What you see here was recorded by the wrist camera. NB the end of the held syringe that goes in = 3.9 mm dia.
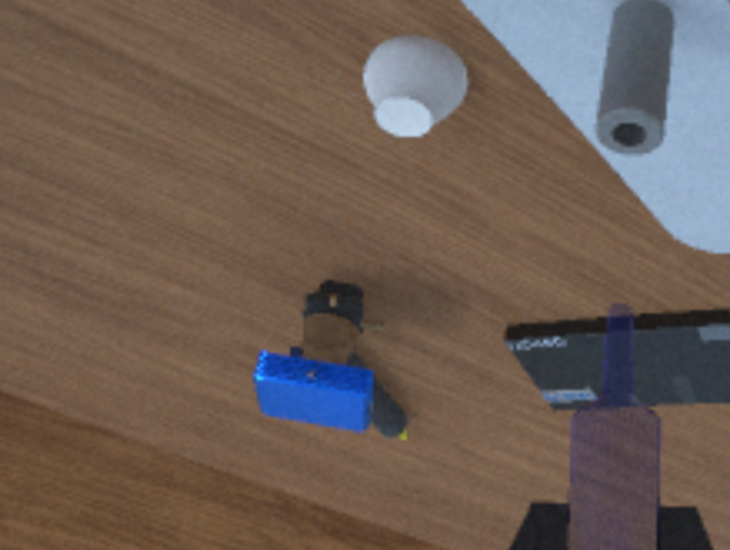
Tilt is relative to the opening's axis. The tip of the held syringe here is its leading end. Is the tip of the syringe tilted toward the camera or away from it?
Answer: toward
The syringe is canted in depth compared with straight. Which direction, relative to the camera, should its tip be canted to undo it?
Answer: Away from the camera
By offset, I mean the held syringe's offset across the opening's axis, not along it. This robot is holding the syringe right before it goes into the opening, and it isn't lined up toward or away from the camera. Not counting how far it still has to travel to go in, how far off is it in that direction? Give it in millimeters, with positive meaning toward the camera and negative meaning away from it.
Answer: -10 mm
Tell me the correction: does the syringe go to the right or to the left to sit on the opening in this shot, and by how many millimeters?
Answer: To the left, 1 millimeter
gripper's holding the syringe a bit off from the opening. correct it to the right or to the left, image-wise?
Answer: to the left
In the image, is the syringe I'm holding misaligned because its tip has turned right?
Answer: No
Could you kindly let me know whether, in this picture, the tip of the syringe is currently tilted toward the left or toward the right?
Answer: The tip is tilted toward the left.
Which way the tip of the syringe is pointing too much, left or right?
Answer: It points too much to the left.
